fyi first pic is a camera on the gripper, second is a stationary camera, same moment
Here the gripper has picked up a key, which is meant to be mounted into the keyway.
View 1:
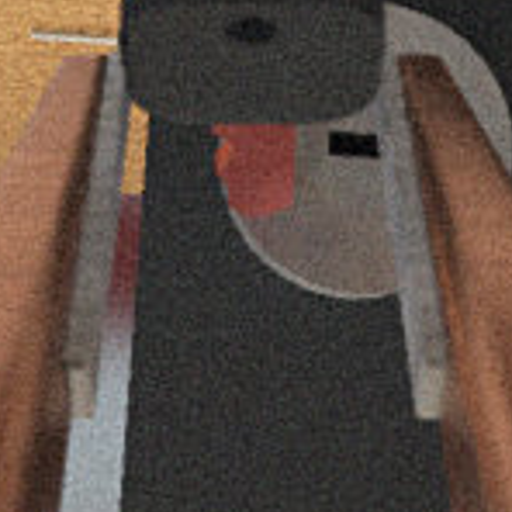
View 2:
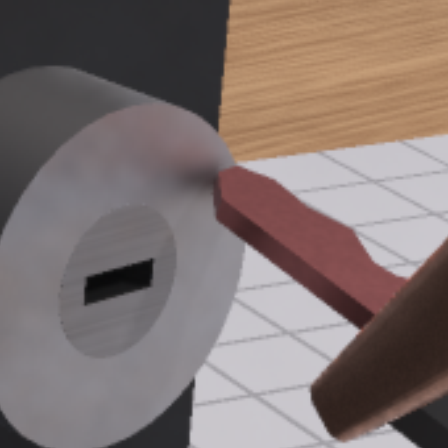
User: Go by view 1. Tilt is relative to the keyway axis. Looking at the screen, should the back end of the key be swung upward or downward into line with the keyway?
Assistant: downward
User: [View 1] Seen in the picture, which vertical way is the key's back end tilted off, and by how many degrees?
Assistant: Up, 16°
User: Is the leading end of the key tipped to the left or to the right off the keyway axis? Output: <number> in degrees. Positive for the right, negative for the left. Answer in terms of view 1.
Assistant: 1
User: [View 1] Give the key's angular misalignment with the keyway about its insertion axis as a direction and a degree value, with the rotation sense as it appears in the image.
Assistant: anticlockwise 3 deg
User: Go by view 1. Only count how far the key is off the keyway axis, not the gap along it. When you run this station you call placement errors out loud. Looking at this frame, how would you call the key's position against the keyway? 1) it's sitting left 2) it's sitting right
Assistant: 1
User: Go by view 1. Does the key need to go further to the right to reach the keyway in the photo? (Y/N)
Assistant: Y
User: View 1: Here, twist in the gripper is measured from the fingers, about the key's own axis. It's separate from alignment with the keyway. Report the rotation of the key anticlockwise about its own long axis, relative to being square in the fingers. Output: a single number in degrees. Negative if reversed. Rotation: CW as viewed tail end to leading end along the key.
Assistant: 0
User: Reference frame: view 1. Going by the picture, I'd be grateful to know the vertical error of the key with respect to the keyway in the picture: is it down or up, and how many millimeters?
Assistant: Down, 6.3 mm
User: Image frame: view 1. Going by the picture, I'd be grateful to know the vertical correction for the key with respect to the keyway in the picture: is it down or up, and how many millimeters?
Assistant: Up, 6.3 mm
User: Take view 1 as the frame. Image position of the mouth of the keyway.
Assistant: (367, 145)
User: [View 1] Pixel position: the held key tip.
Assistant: (254, 206)
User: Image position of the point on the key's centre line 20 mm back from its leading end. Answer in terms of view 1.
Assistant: (253, 121)
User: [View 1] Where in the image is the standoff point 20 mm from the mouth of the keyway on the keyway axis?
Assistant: (389, 112)
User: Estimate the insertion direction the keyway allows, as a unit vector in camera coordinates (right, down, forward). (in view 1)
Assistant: [-0.02, 0.17, 0.99]
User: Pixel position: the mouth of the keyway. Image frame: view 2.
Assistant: (118, 281)
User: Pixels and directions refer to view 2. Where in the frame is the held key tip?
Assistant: (224, 179)
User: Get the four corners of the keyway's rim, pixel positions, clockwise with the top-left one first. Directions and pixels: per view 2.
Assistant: (85, 276), (153, 257), (151, 286), (83, 306)
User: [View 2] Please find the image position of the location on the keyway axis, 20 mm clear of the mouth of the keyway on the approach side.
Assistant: (293, 358)
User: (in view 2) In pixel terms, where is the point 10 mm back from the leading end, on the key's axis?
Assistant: (307, 241)
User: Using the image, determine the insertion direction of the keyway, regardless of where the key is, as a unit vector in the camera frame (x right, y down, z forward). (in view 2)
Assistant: [-0.64, -0.38, 0.67]
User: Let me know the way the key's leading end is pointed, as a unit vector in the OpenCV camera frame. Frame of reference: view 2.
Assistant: [-0.63, -0.60, 0.49]
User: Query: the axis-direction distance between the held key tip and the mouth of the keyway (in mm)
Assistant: 0.6
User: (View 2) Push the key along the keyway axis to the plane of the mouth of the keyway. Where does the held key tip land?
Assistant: (220, 177)
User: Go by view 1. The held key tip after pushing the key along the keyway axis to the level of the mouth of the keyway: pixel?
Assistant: (254, 207)
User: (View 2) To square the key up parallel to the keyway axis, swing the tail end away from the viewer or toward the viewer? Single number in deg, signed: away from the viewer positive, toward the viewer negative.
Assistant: -9
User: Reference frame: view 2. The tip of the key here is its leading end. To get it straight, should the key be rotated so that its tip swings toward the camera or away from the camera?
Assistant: Away from the camera
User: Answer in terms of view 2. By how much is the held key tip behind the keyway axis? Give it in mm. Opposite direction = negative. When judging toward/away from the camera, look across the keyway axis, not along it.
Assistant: 6.9
